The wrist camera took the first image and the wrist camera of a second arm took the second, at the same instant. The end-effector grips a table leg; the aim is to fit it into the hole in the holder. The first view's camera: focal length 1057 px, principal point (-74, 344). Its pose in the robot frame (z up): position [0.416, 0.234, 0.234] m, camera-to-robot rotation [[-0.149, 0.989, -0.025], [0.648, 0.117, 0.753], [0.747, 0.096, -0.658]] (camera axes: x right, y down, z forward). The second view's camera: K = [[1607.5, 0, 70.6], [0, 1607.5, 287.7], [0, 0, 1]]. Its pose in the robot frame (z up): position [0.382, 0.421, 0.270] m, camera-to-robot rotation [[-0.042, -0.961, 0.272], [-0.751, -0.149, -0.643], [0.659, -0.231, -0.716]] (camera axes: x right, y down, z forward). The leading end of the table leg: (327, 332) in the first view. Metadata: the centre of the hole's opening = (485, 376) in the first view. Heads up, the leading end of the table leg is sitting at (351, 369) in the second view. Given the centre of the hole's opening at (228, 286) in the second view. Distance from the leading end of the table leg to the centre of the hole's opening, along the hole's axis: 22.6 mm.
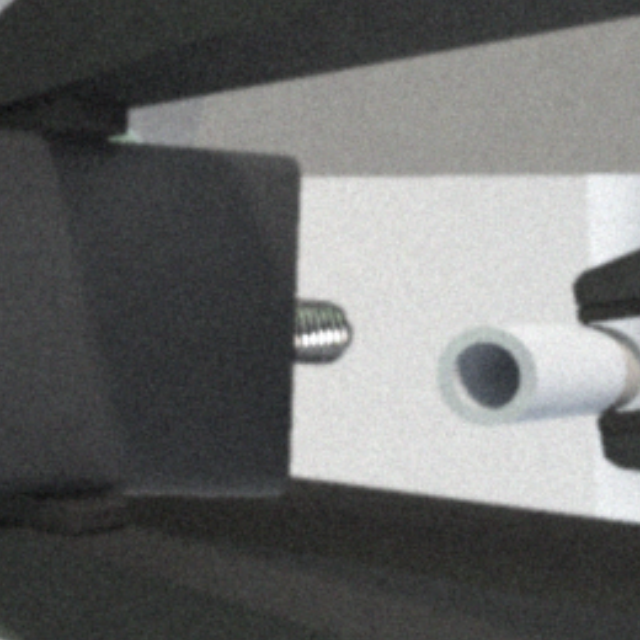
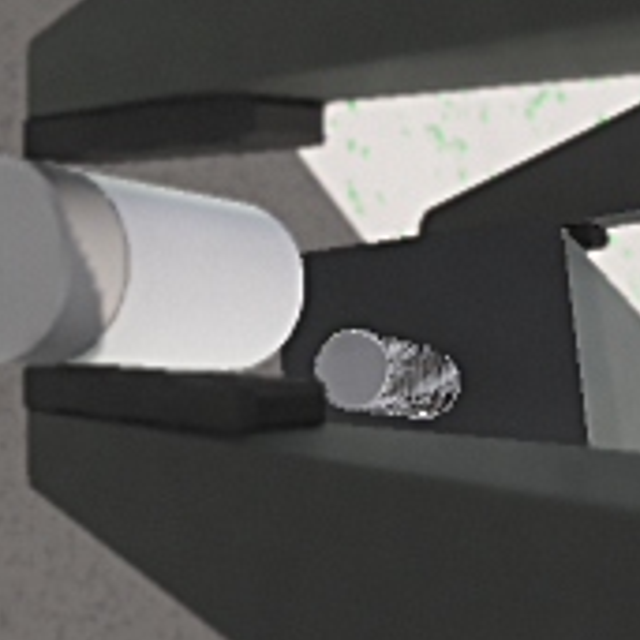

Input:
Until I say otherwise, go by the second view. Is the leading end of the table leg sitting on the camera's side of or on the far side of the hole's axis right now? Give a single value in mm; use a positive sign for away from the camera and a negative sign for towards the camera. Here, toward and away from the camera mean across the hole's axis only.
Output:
2
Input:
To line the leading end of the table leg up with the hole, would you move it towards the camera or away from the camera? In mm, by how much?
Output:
2 mm towards
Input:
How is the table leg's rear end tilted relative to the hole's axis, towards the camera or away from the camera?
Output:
Away
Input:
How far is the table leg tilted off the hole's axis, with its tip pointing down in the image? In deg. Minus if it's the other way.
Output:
-3
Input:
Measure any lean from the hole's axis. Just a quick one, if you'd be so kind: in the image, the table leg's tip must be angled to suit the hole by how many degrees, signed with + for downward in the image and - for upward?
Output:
+3°
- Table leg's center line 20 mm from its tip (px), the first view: (159, 324)
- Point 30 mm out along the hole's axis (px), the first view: (301, 387)
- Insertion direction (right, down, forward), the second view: [-0.56, -0.05, -0.83]
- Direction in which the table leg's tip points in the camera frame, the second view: [-0.48, -0.11, -0.87]
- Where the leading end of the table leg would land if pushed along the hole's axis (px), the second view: (198, 365)
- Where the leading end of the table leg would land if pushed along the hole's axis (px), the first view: (460, 330)
